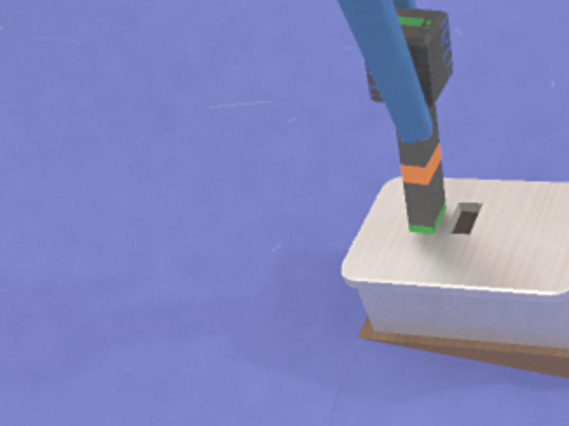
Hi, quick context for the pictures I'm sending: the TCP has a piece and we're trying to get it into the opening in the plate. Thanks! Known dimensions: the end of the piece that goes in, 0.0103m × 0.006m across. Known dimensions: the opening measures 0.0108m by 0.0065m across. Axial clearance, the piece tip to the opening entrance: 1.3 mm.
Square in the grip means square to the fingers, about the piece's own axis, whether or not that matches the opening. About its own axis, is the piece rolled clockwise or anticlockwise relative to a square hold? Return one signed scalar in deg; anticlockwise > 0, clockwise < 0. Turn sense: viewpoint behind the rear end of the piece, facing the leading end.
-18

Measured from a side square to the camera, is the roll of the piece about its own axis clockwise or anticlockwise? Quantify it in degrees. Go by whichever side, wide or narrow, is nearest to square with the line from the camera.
22° clockwise

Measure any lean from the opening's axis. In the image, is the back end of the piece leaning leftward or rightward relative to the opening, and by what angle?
Rightward, 10°

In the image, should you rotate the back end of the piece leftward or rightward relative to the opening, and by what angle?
Leftward, 10°

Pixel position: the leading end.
(428, 219)

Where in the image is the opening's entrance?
(464, 218)

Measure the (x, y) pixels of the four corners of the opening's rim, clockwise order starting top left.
(458, 202), (483, 203), (470, 234), (444, 233)

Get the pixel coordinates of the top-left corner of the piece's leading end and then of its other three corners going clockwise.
(423, 205), (446, 208), (433, 234), (409, 231)

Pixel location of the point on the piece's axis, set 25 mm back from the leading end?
(418, 133)

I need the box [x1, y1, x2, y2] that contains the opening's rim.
[444, 202, 483, 234]

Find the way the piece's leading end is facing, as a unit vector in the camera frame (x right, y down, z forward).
[0.06, 0.81, 0.58]

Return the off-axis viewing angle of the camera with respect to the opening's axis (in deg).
49

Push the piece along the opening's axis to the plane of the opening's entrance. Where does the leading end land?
(429, 223)

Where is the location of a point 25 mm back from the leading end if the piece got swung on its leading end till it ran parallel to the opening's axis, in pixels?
(400, 139)
